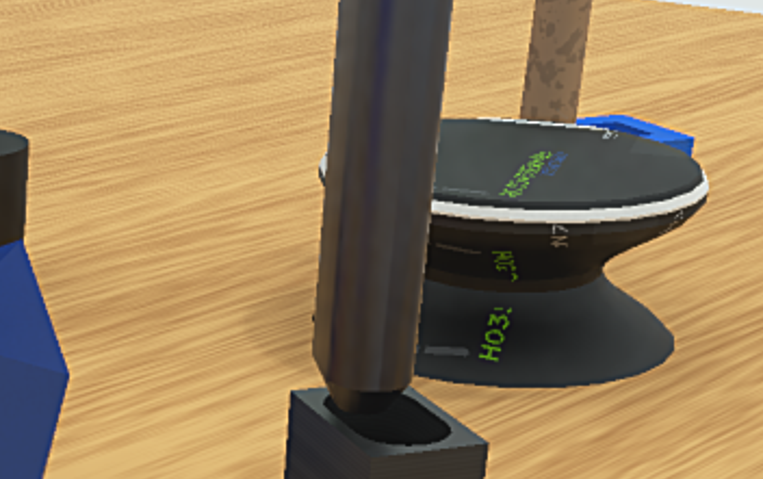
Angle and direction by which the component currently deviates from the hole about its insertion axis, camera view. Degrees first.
13° clockwise
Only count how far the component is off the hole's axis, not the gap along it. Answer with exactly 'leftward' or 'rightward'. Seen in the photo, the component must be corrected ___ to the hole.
rightward
